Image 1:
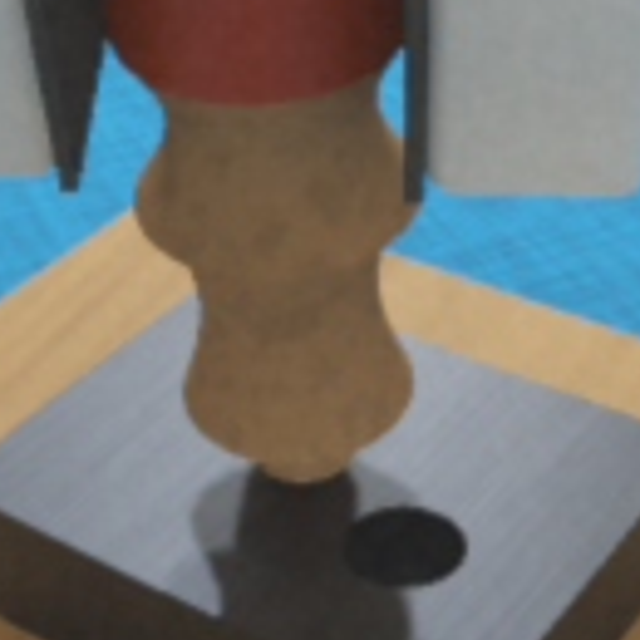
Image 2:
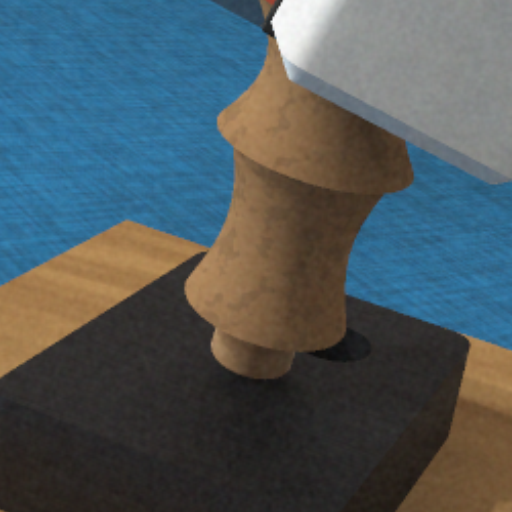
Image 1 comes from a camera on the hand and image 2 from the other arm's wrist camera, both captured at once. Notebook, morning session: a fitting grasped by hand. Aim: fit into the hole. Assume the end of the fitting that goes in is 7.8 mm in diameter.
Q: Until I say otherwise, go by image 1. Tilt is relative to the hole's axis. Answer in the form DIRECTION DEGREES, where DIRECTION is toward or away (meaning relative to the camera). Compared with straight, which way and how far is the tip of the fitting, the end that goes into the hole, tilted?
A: away 6
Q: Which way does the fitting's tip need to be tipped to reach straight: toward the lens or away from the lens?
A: Toward the lens, by 6°.
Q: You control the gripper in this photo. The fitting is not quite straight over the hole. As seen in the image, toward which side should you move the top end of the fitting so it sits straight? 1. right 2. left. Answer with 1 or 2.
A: 1
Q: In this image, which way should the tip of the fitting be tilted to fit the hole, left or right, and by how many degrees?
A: Left, 3 degrees
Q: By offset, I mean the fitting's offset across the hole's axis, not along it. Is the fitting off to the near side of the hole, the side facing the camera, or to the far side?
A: far
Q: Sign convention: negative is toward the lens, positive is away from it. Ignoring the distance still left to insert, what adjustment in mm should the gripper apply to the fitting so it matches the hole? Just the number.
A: -9
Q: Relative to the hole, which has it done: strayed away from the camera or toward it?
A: away
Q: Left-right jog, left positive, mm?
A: -7 mm
